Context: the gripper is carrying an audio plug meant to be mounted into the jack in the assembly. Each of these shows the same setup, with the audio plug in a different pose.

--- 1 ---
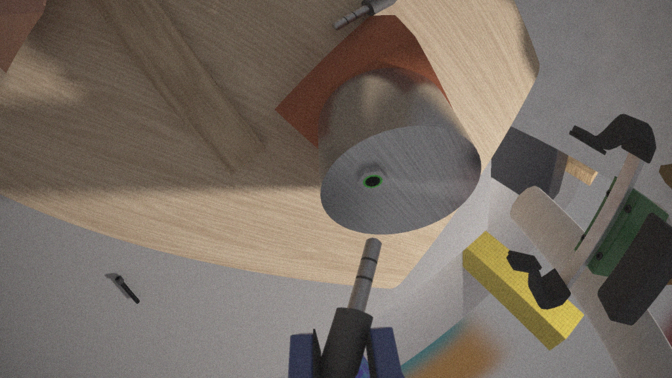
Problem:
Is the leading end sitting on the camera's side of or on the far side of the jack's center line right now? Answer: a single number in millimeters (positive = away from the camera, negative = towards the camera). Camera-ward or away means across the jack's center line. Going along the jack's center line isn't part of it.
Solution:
-1
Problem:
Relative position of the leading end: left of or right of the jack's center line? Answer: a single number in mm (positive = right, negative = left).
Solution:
-4
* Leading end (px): (374, 240)

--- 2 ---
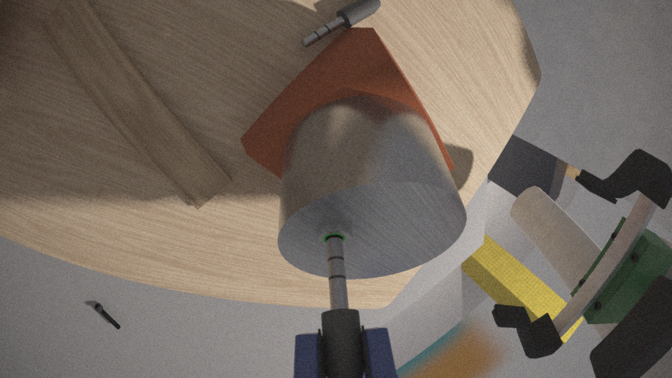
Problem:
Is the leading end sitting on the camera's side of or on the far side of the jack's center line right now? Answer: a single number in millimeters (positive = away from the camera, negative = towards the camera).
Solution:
0
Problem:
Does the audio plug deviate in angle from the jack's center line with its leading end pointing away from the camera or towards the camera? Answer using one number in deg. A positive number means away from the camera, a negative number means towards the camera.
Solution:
0
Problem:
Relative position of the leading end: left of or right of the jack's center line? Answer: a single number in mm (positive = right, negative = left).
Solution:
0
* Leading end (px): (334, 239)

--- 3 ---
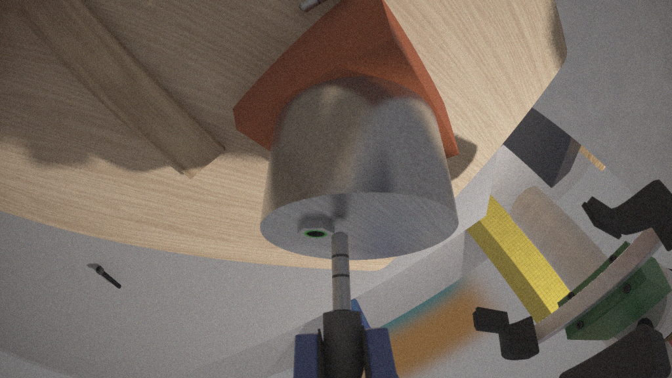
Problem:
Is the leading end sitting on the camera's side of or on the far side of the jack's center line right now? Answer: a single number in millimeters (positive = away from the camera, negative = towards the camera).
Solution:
-1
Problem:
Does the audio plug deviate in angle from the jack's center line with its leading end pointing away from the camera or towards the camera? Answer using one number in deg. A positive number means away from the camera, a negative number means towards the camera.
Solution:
5
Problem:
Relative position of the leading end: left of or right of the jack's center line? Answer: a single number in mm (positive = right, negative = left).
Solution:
9
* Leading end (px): (339, 234)
